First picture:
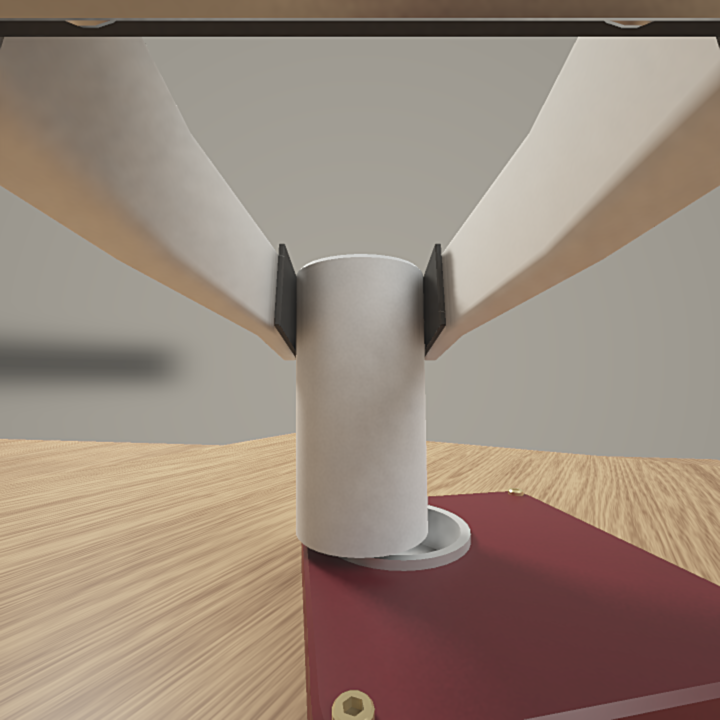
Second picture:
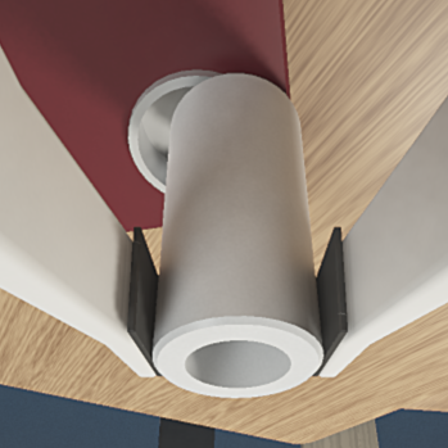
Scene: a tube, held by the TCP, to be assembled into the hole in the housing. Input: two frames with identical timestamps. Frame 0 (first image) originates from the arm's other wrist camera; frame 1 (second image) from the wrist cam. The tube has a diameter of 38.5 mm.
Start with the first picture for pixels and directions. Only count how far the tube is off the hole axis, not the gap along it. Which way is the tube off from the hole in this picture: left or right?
left
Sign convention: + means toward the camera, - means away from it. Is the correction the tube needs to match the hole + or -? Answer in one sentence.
The correction is -.
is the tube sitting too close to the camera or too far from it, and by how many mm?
too close to the camera, 4.6 mm
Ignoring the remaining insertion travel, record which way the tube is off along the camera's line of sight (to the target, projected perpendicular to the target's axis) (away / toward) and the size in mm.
Toward, 4.6 mm
